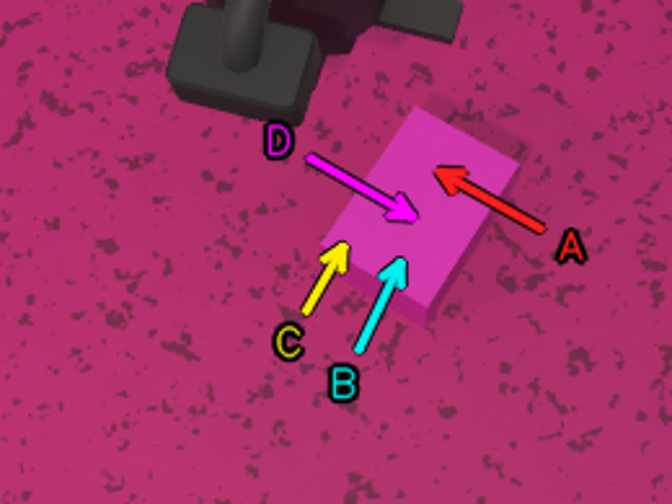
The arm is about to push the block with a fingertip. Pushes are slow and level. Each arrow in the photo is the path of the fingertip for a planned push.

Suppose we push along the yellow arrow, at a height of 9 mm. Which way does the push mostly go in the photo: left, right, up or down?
up

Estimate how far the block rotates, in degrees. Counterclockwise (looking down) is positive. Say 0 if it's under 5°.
-12
